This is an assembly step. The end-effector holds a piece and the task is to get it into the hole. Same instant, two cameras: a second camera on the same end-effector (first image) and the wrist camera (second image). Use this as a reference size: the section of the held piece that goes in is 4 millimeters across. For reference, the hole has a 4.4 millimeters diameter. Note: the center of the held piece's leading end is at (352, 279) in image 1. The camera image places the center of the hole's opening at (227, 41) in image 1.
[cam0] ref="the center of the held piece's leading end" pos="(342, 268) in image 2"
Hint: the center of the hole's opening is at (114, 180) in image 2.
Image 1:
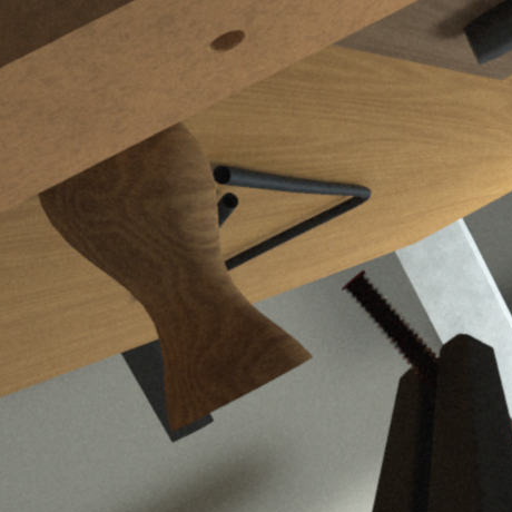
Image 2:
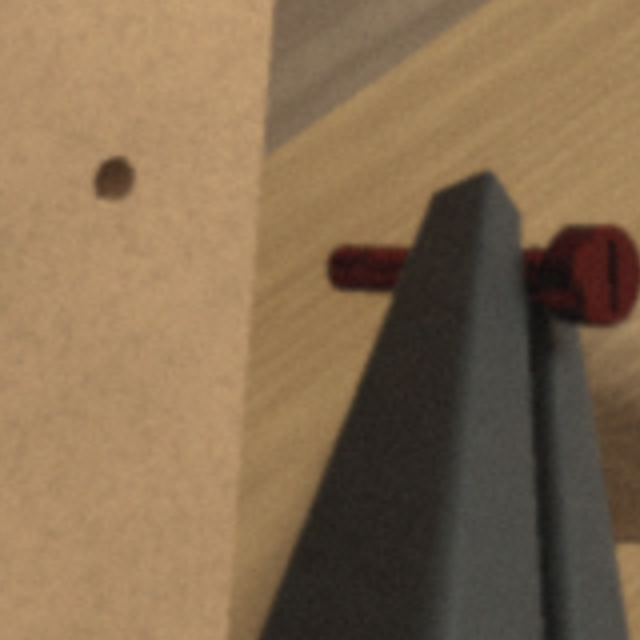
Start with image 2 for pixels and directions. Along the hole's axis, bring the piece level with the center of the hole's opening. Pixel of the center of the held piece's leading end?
(114, 180)

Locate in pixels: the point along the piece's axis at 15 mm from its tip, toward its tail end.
(472, 271)

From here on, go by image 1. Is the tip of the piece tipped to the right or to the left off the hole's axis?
left

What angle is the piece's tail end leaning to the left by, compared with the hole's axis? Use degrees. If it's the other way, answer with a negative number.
-13

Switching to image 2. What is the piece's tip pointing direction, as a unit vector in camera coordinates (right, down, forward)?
[-0.70, 0.00, 0.71]

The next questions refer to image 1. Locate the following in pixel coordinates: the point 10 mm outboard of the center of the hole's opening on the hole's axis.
(266, 116)

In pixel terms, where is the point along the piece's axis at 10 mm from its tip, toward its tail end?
(403, 338)

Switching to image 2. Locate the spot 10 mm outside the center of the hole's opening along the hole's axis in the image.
(178, 205)

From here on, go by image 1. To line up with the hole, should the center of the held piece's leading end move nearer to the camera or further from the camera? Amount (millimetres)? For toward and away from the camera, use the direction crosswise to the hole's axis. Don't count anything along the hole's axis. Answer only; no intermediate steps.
0.0 mm

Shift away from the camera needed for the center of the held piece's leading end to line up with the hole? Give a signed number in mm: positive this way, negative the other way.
0.0

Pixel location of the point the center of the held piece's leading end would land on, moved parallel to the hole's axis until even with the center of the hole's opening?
(227, 41)

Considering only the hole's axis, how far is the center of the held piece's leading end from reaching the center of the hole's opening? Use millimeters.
32.5 mm
